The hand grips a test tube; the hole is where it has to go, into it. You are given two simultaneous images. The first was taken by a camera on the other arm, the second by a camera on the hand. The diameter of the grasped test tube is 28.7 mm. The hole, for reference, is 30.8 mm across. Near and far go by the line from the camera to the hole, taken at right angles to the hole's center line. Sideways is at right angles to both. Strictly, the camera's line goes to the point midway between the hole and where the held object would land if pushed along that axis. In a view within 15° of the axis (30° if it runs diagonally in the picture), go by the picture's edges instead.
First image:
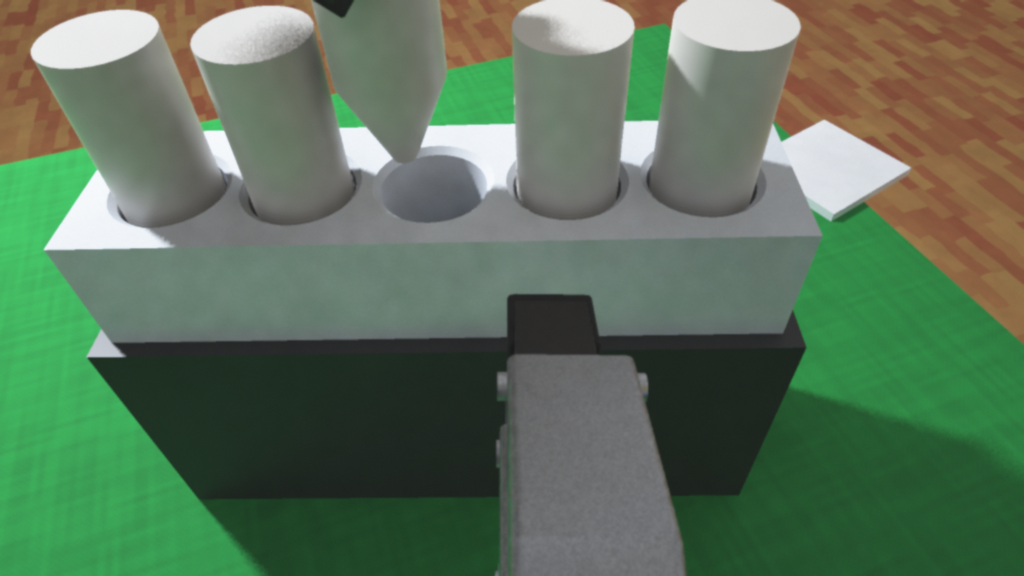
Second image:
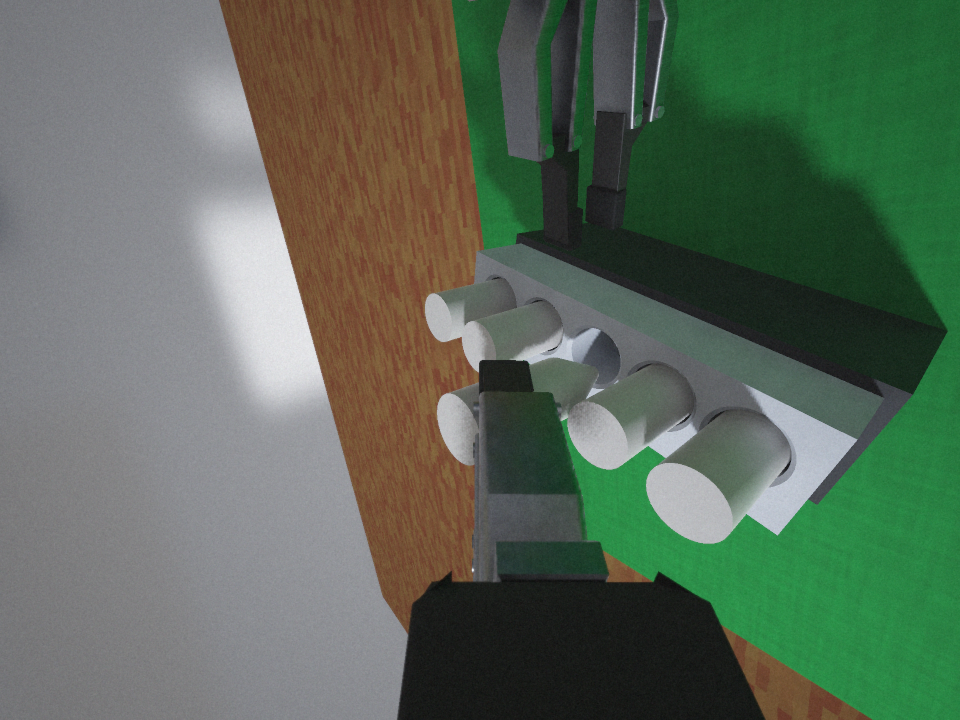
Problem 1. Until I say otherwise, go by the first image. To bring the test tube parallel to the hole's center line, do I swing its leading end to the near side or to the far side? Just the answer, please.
near side
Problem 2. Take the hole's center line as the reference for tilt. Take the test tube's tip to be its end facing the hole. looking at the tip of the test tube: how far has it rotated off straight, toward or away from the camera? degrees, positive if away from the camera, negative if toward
+3°
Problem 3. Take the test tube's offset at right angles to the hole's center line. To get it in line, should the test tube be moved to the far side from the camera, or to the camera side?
To the camera side, 4 mm.
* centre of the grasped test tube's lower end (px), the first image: (405, 154)
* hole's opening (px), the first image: (433, 181)
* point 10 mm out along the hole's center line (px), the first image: (429, 153)
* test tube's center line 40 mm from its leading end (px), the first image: (380, 22)
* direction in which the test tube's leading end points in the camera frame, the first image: [0.03, 0.65, 0.76]
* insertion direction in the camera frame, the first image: [0.03, 0.69, 0.73]
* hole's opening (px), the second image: (592, 357)
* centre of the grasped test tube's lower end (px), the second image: (592, 372)
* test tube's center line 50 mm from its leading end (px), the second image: (521, 402)
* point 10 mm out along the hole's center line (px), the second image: (579, 363)
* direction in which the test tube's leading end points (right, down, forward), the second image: [0.78, -0.24, 0.58]
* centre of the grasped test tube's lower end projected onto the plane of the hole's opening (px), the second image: (602, 368)
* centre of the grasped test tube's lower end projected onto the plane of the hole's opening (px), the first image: (408, 177)
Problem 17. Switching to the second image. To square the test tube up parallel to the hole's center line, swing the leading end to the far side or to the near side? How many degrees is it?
near side, 2 degrees
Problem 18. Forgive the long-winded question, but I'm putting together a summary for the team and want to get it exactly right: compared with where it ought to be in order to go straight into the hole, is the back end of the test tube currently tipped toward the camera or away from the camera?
Toward
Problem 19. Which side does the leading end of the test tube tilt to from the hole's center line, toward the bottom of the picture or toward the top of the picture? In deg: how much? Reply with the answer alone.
down, 2 degrees
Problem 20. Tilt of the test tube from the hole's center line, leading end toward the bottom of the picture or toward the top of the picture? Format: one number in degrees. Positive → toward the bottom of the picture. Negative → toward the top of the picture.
2
